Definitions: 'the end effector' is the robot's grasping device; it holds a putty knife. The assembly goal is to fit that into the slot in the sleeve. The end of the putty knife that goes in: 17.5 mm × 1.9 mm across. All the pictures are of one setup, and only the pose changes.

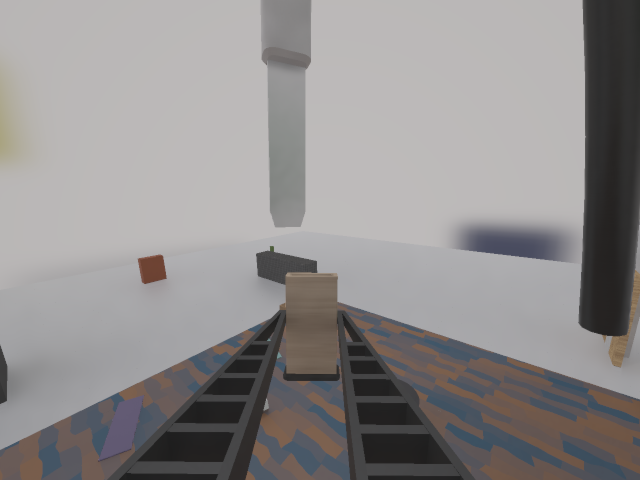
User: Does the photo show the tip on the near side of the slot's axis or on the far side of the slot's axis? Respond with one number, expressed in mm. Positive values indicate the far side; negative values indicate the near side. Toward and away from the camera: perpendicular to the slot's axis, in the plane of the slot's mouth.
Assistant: 13.1
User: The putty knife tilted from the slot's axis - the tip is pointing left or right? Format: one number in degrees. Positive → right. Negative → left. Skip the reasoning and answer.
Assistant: 0

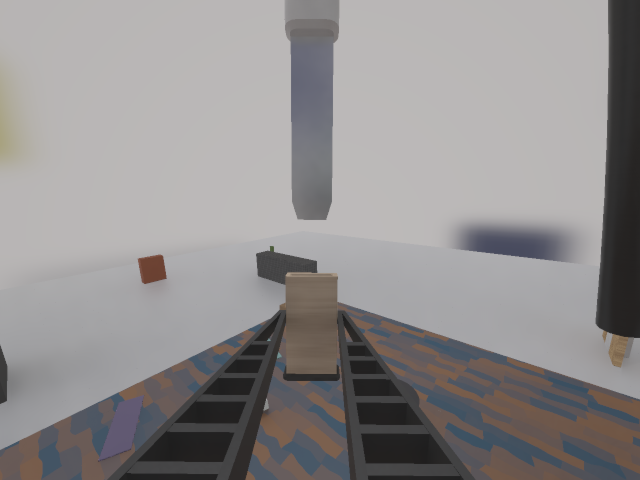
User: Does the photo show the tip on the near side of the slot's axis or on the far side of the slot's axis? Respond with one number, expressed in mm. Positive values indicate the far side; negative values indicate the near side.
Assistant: 0.0
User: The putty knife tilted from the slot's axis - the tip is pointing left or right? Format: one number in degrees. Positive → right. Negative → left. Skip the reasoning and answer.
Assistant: 0

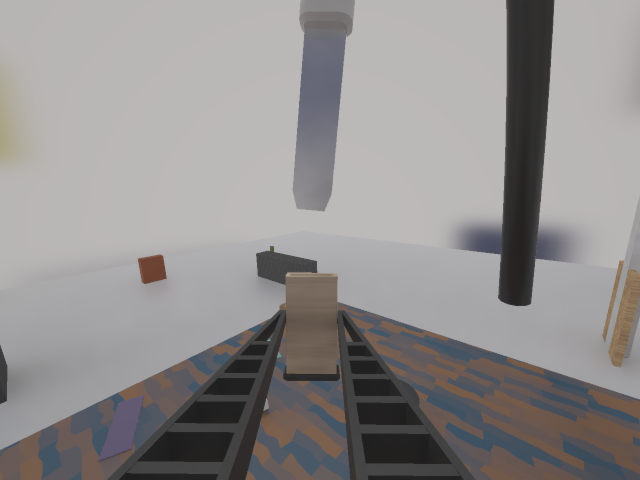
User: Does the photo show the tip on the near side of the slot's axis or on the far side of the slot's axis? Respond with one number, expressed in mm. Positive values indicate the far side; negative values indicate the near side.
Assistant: 2.3
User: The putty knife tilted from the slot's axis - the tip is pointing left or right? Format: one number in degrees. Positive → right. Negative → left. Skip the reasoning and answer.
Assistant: -5

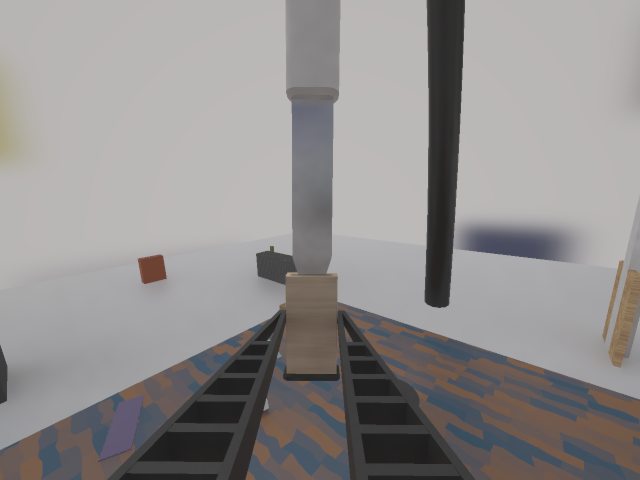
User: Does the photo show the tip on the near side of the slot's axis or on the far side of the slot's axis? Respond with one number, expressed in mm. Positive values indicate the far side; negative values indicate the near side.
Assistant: -0.4
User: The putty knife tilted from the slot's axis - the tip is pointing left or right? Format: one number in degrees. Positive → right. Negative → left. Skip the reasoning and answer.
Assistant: 0

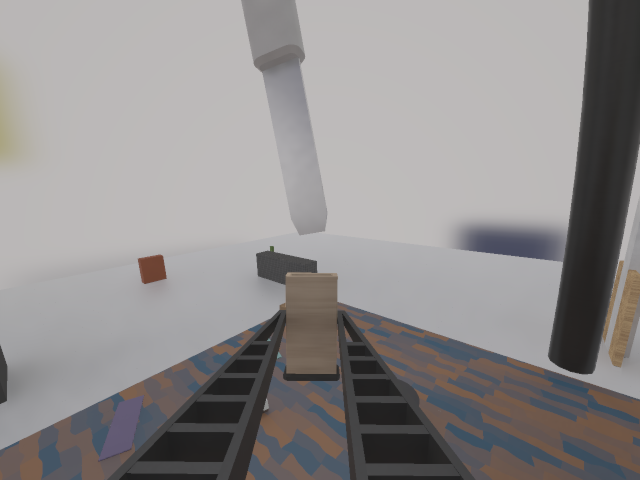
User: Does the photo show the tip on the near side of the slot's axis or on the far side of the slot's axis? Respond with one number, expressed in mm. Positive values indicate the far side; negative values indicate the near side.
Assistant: 5.2
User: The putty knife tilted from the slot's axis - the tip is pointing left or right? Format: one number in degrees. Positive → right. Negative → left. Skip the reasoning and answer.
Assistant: 11

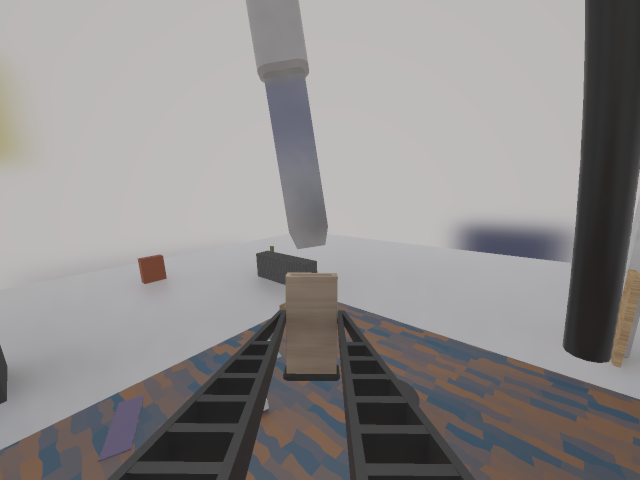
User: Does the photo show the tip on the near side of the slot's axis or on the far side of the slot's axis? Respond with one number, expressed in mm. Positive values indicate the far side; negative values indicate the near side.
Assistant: -0.1
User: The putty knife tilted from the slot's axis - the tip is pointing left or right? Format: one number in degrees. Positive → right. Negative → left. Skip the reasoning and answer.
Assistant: 9

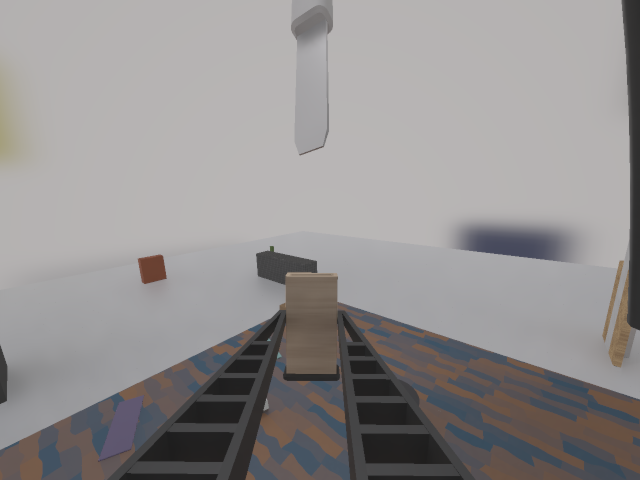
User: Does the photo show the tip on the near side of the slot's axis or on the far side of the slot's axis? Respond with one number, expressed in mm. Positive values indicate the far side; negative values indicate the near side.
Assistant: 4.8
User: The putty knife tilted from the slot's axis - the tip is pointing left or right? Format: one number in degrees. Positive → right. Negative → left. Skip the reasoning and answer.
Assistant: 0

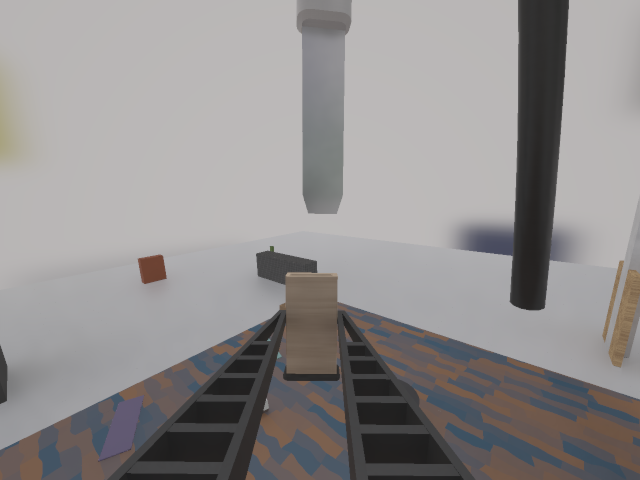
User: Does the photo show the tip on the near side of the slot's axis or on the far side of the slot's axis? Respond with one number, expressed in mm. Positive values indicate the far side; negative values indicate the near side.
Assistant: -0.7
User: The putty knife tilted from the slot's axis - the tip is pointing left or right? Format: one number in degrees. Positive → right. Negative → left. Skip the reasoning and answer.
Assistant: 0
